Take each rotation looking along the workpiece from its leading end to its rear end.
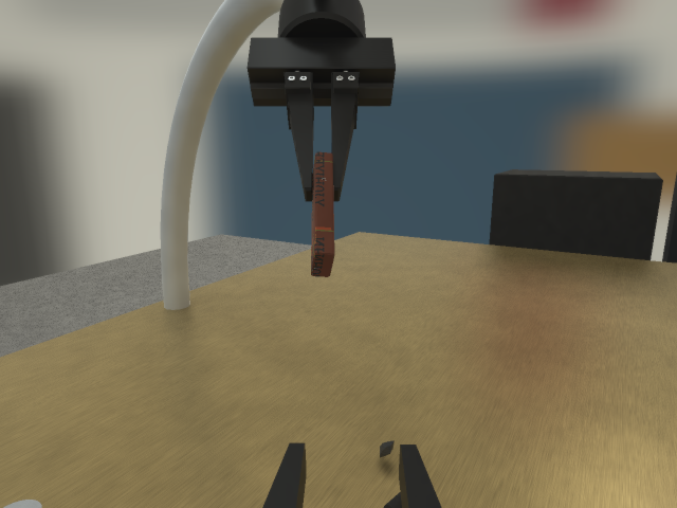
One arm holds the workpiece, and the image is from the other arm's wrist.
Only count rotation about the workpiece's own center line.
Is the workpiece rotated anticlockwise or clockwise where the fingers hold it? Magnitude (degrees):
clockwise, 7 deg
